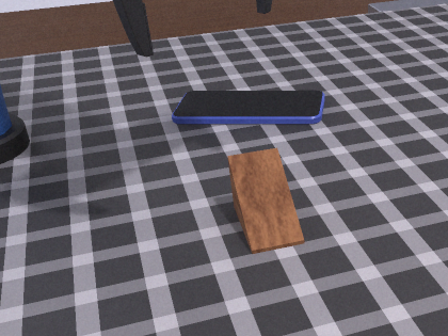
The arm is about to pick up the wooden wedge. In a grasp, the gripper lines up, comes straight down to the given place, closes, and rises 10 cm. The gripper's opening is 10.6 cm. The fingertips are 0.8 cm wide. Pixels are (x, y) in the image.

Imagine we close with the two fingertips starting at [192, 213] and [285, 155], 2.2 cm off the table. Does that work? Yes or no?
No
